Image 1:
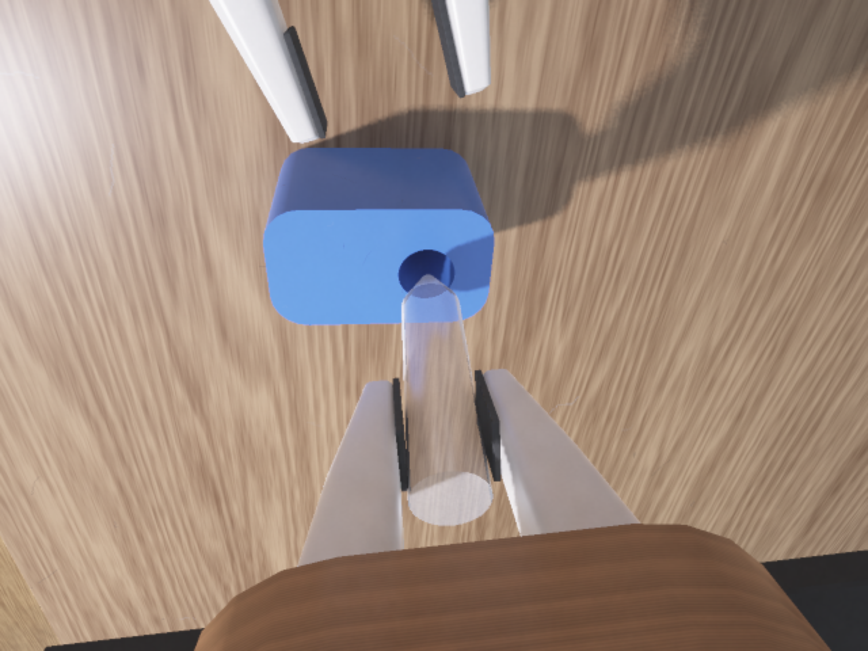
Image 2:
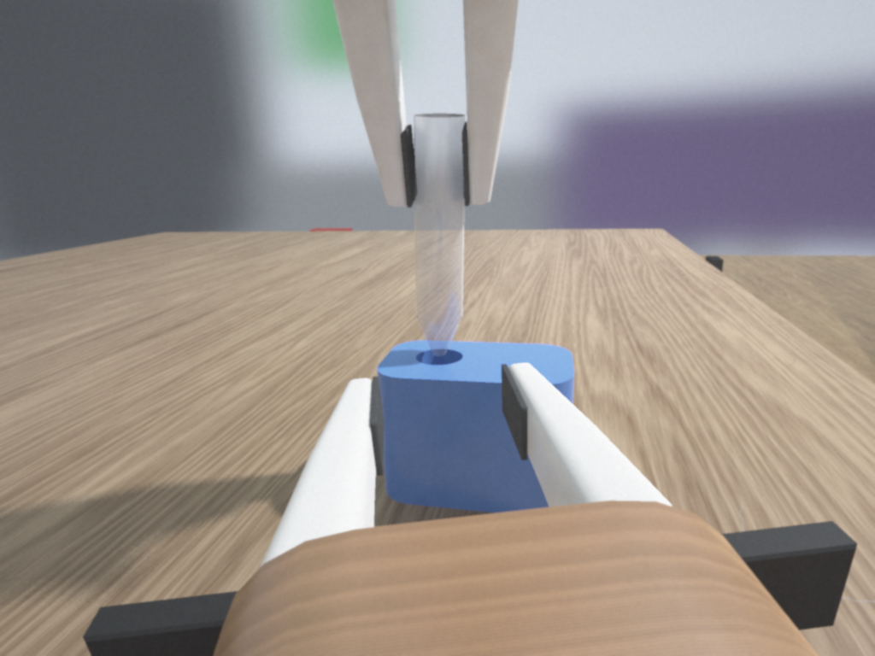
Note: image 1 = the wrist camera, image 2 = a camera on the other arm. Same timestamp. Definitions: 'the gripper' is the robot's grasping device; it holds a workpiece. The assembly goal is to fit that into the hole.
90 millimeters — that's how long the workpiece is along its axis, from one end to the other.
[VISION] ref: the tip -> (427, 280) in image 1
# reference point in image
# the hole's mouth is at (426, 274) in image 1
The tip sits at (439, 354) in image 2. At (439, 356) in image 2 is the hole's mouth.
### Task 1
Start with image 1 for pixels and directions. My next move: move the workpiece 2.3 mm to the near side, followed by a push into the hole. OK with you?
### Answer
Not yet. Swing the workpiece's back end 2 deg right, pivoting on its tip. Then make that move, and guide it straight in.
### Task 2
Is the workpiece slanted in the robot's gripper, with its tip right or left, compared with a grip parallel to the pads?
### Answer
right
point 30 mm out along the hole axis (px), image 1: (435, 328)
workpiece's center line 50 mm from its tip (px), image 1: (438, 378)
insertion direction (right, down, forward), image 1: [-0.10, -0.59, 0.80]
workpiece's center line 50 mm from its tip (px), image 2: (439, 229)
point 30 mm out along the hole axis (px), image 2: (436, 283)
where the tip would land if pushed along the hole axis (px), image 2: (439, 354)
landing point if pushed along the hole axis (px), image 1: (427, 280)
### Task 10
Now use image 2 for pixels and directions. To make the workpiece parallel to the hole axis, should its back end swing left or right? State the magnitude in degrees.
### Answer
left, 2 deg
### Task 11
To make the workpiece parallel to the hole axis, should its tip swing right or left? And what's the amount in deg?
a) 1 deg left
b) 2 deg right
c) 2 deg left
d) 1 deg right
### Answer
b
